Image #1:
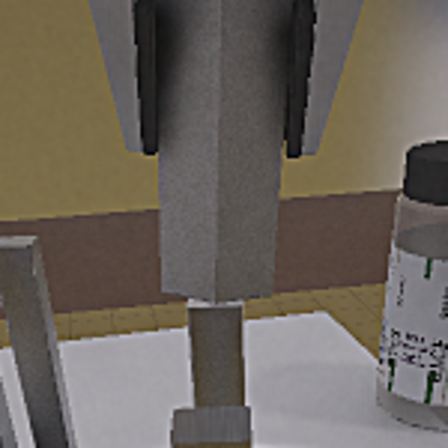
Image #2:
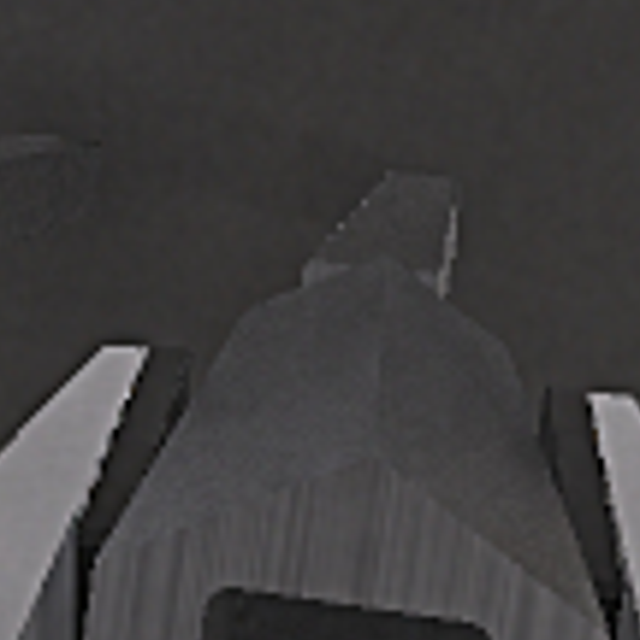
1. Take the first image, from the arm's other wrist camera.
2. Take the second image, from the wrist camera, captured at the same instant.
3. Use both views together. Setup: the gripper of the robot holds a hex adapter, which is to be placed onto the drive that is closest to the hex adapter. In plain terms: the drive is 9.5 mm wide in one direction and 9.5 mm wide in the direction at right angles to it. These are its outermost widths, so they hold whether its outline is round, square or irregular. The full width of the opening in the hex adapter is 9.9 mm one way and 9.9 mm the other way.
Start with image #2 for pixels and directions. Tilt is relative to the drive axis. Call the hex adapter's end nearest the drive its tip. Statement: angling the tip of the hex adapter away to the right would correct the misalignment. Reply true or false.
true
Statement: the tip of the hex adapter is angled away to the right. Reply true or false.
false
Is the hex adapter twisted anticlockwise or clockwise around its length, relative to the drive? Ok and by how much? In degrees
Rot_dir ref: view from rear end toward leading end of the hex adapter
Clockwise, 2.7 degrees
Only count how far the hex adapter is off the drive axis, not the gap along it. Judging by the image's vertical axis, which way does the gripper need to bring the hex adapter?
Up
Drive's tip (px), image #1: (215, 298)
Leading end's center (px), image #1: (218, 285)
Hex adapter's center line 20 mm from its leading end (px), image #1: (221, 138)
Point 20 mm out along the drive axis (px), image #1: (210, 159)
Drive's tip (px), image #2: (365, 334)
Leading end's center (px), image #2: (365, 400)
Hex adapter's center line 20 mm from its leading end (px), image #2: (355, 494)
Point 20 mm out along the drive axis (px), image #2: (333, 404)
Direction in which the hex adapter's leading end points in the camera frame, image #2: [0.02, -0.07, 1.00]
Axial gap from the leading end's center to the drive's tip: 3.0 mm
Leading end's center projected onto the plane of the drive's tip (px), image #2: (369, 389)
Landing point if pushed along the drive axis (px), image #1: (219, 304)
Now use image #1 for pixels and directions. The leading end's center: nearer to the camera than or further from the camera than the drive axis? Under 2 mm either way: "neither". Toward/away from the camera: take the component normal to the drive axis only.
Nearer
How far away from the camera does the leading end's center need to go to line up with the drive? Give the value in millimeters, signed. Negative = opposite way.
3.9
